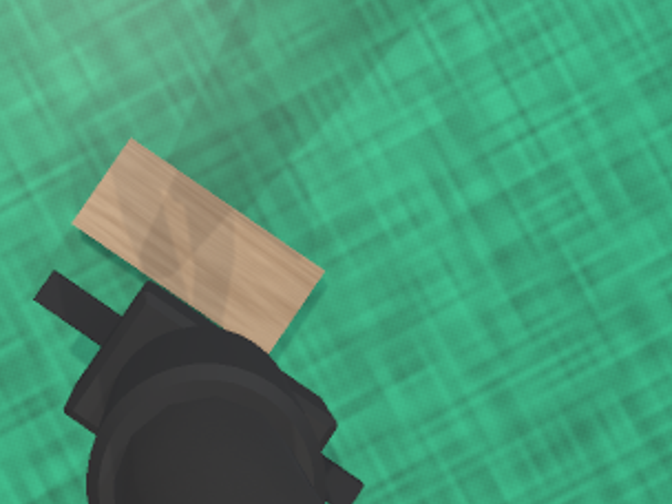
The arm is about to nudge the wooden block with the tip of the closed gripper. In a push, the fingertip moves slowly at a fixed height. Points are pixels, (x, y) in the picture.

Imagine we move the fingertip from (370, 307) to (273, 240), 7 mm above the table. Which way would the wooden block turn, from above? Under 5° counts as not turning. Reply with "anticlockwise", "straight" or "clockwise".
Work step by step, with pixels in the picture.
In the picture, it goes mostly left.
The center of mass is at (197, 245).
The push's line passes above the center of mass.
Pushing left, above the center of mass, turns it counterclockwise.
Answer: anticlockwise
